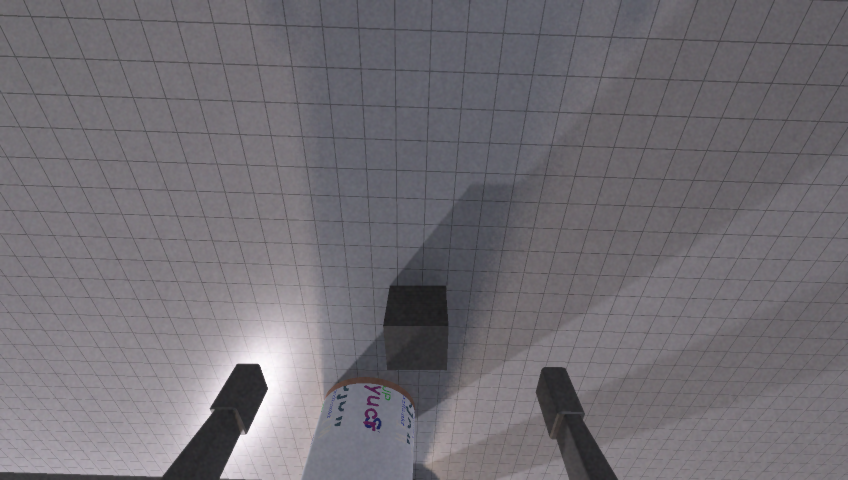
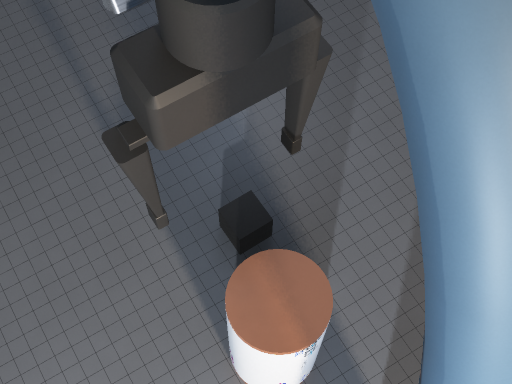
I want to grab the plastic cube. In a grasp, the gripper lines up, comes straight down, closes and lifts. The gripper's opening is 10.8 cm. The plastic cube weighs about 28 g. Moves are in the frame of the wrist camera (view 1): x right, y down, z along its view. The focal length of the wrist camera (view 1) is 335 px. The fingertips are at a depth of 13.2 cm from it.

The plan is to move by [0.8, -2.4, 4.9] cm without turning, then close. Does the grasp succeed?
Yes.

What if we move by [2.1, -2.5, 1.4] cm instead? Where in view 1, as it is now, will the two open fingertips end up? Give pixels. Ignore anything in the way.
[327, 307] and [575, 309]

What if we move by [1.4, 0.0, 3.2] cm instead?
[325, 349] and [544, 352]
